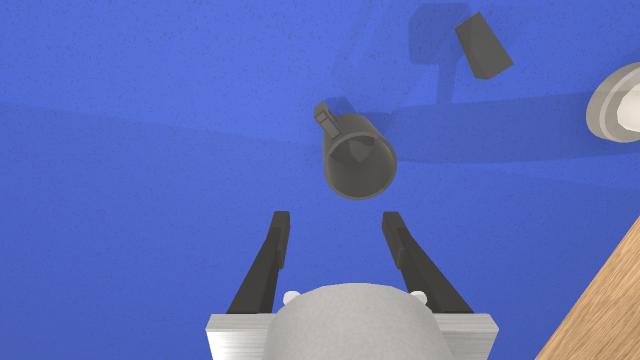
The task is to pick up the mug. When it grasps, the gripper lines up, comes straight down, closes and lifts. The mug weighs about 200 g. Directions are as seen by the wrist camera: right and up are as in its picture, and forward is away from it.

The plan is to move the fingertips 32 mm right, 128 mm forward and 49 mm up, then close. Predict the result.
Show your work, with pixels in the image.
Open fingertips: [334, 154] and [383, 154]
Their height above the table: 63 mm
Way in: a finger hits the mug at [396, 160].
Answer: A finger hits the mug on the way in.

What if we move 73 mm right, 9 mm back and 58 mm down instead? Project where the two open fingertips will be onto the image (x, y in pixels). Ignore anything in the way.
[425, 332] and [523, 332]

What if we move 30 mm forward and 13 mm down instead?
[295, 233] and [371, 233]
